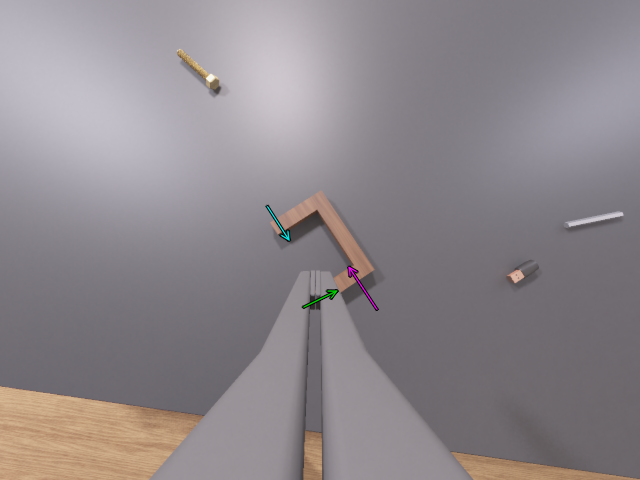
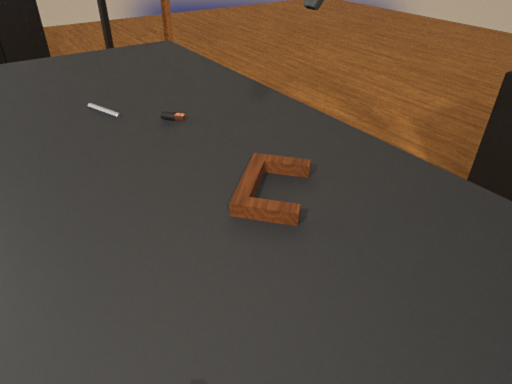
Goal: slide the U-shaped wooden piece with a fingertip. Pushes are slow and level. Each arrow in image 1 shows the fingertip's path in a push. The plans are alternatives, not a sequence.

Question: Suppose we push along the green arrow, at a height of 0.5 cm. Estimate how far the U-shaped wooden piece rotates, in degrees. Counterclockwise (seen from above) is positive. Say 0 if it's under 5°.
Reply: 15

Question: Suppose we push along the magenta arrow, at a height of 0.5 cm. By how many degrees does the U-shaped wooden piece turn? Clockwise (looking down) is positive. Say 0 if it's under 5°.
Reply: 0
